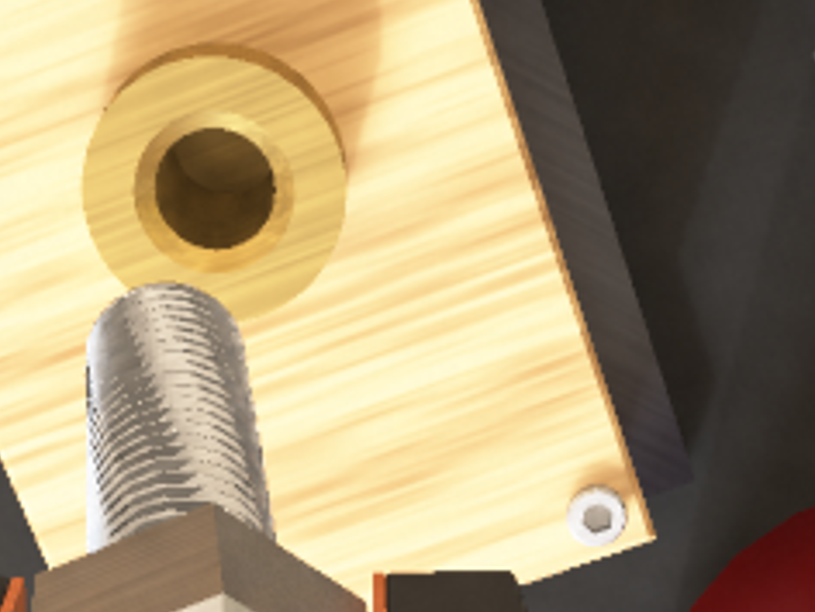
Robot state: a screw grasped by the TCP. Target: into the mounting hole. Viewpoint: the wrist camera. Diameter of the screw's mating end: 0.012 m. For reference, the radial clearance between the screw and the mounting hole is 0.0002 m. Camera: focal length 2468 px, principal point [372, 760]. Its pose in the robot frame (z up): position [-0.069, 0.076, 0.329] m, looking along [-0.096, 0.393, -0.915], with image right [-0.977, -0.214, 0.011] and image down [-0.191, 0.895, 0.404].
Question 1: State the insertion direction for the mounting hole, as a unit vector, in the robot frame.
[0.00, 0.00, -1.00]
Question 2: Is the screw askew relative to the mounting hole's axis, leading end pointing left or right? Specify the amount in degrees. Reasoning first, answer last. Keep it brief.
Leading end at [165, 355]
30 mm back along its center line: [181, 542]
If it were straight, that would be at [133, 478]
The difference has a component of 44.7 px right
At about 16.02 px/mm, that's 44.7 / 16.02 = 2.8 mm
Its tail end leans asin(2.8 / 30) = 5° that way, so its leading end points left
Answer: 5° left
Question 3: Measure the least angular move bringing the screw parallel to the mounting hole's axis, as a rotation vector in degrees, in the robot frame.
[7, 7, 0]
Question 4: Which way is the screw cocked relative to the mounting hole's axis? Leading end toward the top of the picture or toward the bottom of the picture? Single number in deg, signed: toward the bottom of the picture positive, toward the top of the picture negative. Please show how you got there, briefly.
Leading end at [165, 355]
30 mm back along its center line: [181, 542]
If it were straight, that would be at [133, 478]
The difference has a component of 67.2 px toward the bottom of the picture
At about 15.32 px/mm, that's 67.2 / 15.32 = 4.4 mm
Its tail end leans asin(4.4 / 30) = 8° that way, so its leading end points toward the top of the picture
Answer: -8
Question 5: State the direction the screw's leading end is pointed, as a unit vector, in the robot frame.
[0.12, -0.12, -0.98]
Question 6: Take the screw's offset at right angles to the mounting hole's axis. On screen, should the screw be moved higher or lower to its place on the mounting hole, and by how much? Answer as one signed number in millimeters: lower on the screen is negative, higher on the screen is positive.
-3.0 mm
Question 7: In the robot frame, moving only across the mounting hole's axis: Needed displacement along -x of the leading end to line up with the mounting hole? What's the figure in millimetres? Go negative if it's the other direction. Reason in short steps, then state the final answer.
Move right ≈ -0.2 mm, along [-0.98, -0.21, 0.00]
Move toward the bottom of the picture ≈ 3.0 mm, along [-0.21, 0.98, 0.00]
x: -0.2 × -0.98 + 3.0 × -0.21 = -0.4 mm
Answer: 0.4
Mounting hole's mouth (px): [214, 193]
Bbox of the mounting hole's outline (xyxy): [153, 131, 275, 253]
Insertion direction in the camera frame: [-0.01, -0.40, 0.91]
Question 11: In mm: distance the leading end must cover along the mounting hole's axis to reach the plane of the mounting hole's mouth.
Unclear when looking along the axis: probably 62 to 89 mm. A side view would settle it.
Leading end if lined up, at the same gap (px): [164, 395]
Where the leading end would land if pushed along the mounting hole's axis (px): [215, 163]
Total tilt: 10°
